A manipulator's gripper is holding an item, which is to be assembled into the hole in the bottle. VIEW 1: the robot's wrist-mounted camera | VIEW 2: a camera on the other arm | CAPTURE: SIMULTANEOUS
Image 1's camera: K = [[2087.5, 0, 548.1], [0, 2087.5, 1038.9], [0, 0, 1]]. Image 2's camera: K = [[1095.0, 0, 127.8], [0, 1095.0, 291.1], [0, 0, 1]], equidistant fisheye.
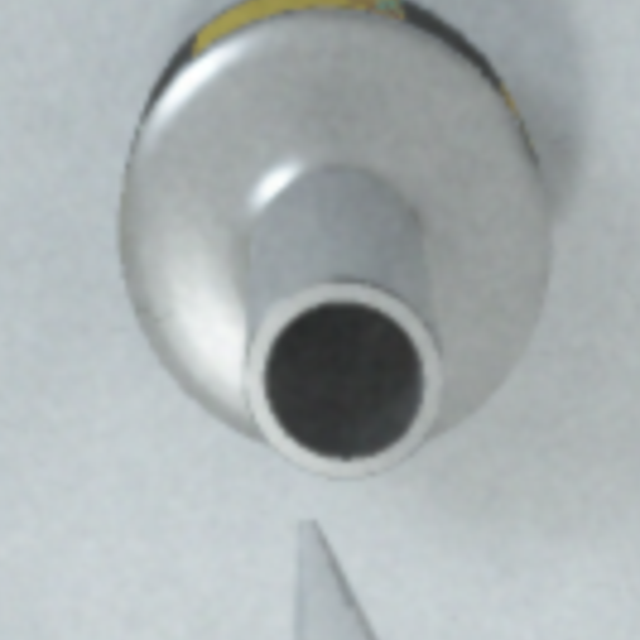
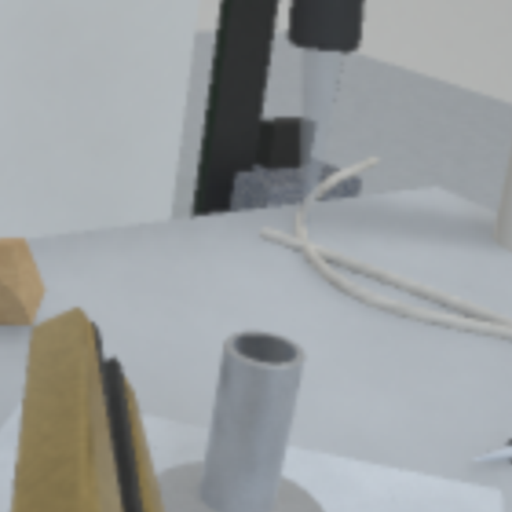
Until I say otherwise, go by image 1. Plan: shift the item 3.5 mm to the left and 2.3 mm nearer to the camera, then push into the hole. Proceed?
No. That move goes the wrong way. Swing the item's tail end 4.7° to the left, pivoting on its leading end. Move the item 3.5 mm to the right and 2.3 mm nearer to the camera. Then guide it straight in.
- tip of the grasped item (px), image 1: (308, 529)
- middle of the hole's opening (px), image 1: (344, 382)
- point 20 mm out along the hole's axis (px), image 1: (348, 458)
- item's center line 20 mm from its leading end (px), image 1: (331, 633)
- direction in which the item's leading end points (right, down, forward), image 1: [-0.18, -0.58, 0.80]
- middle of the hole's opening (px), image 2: (264, 348)
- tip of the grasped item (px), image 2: (305, 227)
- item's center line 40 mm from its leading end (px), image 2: (323, 44)
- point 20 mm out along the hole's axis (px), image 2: (279, 266)
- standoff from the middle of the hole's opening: 29.9 mm
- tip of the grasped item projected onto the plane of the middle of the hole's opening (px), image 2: (283, 351)
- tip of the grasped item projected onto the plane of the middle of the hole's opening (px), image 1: (307, 407)

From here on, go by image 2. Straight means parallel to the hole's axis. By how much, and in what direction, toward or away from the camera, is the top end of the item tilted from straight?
2.8° away from the camera

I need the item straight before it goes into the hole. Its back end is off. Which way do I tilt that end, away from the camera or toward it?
Toward the camera.
